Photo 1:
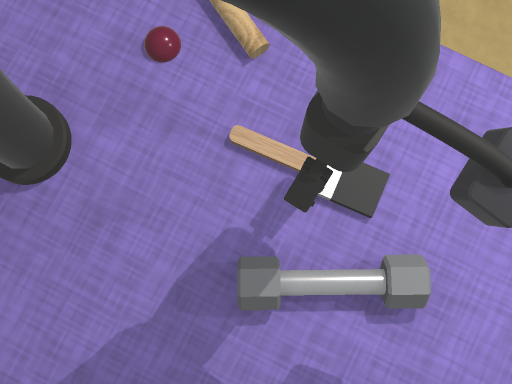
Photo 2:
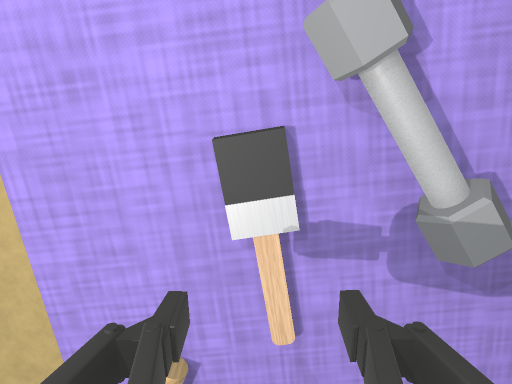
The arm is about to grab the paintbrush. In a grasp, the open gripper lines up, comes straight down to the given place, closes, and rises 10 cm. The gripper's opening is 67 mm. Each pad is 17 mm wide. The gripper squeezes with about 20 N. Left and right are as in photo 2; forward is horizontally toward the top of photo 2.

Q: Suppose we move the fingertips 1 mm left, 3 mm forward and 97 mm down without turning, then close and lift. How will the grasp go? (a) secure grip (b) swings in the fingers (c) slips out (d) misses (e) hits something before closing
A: a

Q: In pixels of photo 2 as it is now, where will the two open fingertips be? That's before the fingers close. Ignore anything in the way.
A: [213, 220] and [308, 219]

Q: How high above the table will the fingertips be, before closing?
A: 6 mm

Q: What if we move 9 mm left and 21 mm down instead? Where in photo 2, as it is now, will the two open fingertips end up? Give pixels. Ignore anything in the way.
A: [179, 281] and [312, 280]

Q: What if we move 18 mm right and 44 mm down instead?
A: [235, 260] and [354, 259]

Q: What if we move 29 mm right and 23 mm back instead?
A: [253, 349] and [397, 349]
